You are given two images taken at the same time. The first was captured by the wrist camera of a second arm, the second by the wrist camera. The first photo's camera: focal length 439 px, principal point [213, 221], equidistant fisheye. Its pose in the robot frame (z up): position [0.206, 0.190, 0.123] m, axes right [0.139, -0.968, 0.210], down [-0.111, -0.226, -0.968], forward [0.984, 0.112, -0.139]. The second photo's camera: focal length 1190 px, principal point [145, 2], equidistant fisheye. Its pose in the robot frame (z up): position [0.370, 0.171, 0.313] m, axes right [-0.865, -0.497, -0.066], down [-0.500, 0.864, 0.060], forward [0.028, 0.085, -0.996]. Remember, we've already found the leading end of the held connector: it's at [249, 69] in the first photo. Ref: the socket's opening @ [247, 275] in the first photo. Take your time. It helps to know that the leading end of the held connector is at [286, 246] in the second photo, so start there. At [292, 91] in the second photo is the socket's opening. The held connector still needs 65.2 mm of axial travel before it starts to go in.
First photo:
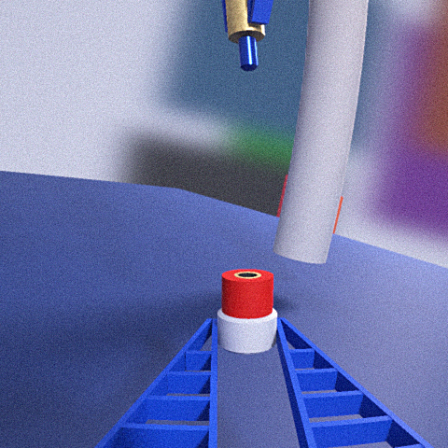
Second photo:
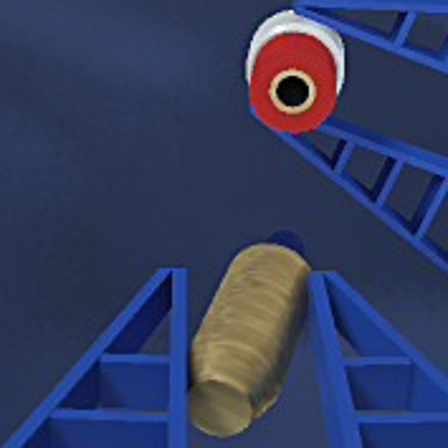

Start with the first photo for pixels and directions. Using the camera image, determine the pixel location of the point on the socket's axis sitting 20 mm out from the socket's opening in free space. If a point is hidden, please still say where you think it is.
[248, 213]

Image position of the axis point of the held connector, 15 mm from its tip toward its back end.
[245, 26]

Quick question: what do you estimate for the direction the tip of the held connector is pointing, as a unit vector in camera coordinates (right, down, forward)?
[0.06, 1.00, 0.01]

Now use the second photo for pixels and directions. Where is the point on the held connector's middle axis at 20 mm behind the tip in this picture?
[256, 316]

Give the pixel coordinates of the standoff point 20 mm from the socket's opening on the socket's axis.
[288, 128]

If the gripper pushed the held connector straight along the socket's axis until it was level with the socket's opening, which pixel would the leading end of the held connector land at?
[302, 93]

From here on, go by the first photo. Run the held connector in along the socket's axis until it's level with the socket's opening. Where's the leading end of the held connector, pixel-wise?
[249, 276]

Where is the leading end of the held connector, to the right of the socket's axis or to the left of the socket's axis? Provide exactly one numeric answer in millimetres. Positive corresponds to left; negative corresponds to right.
-0.5

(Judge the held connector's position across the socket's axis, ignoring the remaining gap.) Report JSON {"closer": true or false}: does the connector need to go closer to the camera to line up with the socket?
{"closer": false}

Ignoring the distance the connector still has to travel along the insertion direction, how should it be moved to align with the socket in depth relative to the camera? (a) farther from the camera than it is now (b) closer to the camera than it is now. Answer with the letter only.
a

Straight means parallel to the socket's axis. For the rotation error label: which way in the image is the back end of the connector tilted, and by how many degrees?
Left, 4°

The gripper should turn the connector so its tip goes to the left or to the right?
So the tip goes to the left.

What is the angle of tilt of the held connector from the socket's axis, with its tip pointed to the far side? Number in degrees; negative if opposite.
-7

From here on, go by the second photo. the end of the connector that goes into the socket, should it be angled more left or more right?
left

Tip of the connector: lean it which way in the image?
Left
